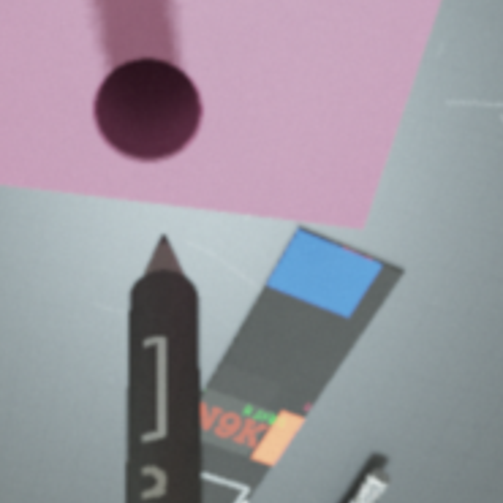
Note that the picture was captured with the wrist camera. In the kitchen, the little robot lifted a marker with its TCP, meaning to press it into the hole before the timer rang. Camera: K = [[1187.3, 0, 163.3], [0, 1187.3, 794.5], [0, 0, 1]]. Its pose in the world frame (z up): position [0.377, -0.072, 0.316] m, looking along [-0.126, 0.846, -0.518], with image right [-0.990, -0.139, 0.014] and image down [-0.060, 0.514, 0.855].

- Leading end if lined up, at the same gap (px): [147, 166]
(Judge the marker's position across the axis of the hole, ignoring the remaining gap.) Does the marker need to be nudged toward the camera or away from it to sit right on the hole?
Toward it
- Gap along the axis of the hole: 16.1 mm
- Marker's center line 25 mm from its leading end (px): [163, 324]
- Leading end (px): [163, 236]
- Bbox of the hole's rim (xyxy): [95, 60, 200, 160]
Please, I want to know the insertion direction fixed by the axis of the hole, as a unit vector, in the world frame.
[0.00, -0.10, -0.99]
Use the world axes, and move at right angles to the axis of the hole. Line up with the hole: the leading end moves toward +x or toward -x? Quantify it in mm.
5.4 mm +x
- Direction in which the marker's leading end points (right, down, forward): [0.00, -0.90, 0.43]
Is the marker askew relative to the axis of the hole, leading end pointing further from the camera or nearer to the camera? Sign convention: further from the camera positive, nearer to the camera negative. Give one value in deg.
0
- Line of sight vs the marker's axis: 39°
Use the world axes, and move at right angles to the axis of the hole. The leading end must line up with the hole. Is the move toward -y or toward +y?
-y
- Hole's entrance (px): [148, 112]
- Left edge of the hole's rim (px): [95, 112]
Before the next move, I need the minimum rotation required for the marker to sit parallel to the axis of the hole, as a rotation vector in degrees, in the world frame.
[0, 0, 0]
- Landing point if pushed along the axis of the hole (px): [163, 184]
